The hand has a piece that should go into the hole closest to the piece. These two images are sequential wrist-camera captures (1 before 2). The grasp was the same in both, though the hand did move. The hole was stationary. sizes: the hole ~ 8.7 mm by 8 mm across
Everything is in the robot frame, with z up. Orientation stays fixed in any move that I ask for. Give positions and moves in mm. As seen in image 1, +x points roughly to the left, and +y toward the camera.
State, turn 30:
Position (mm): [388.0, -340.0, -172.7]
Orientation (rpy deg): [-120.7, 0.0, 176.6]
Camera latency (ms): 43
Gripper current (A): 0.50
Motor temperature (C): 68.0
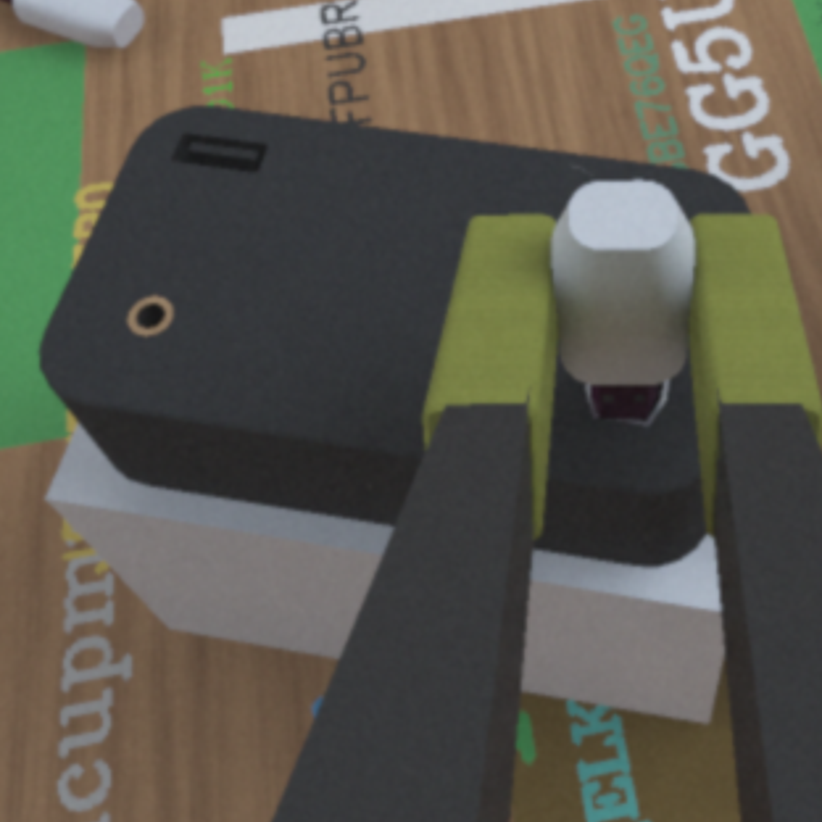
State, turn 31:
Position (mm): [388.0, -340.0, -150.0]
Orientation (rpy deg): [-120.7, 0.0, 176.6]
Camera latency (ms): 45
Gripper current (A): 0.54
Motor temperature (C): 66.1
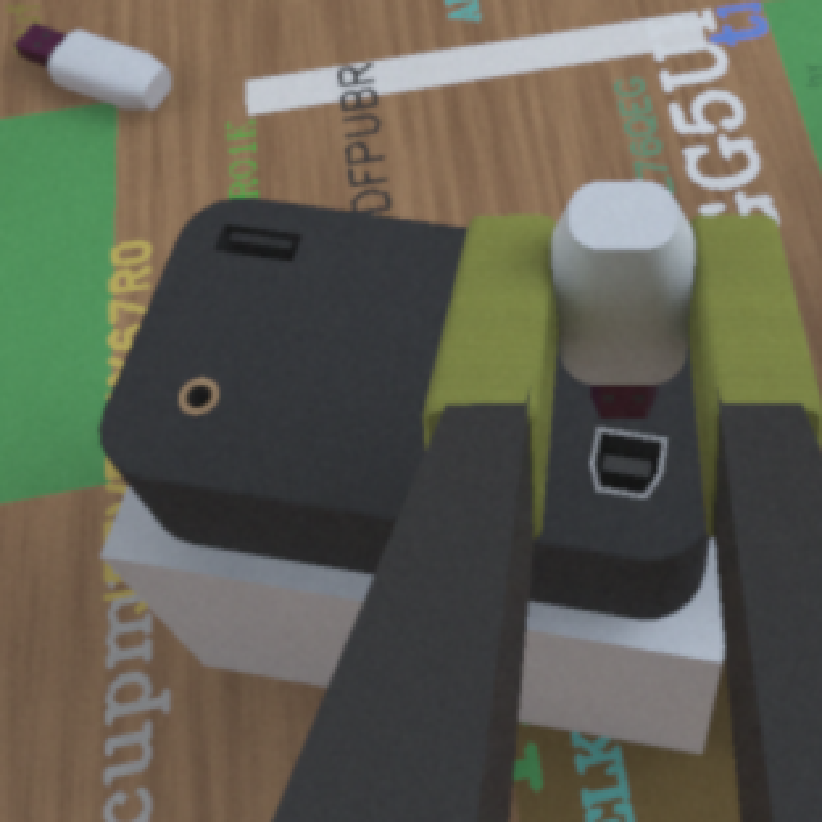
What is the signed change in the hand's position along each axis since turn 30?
[0.0, 0.0, 22.7]
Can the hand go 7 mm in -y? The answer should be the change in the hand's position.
[0.0, -7.0, 0.0]
